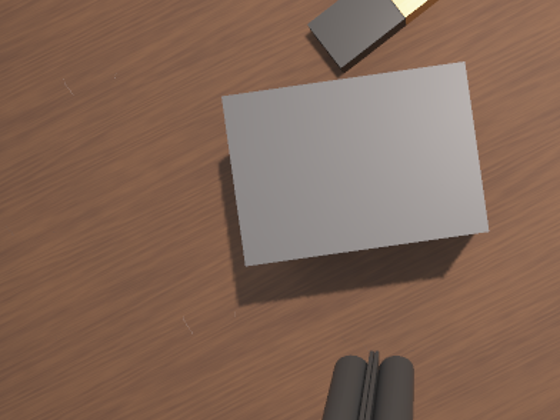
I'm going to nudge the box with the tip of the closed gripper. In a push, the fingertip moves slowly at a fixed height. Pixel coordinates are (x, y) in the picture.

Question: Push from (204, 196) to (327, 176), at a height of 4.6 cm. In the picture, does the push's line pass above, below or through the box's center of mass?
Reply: Through it

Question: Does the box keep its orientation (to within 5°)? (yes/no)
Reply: yes
